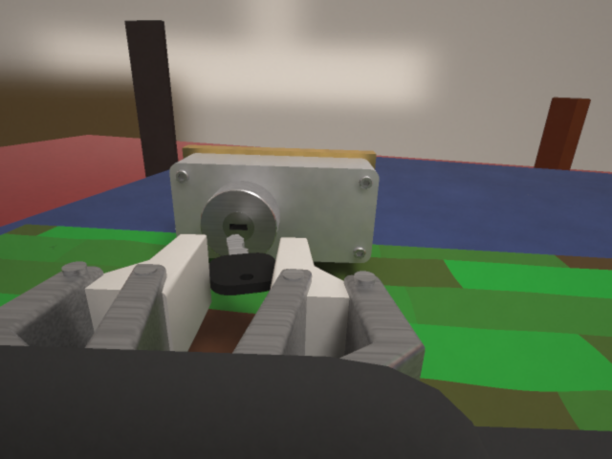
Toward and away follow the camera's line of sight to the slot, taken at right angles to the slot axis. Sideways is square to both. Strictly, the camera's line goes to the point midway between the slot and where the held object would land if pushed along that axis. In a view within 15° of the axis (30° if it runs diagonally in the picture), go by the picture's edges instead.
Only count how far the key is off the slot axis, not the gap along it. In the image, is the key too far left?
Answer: No

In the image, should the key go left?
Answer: Yes

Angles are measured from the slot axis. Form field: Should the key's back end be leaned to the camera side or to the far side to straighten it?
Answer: The back end should be leaned 8° to the far side.

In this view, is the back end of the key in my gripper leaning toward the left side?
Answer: No
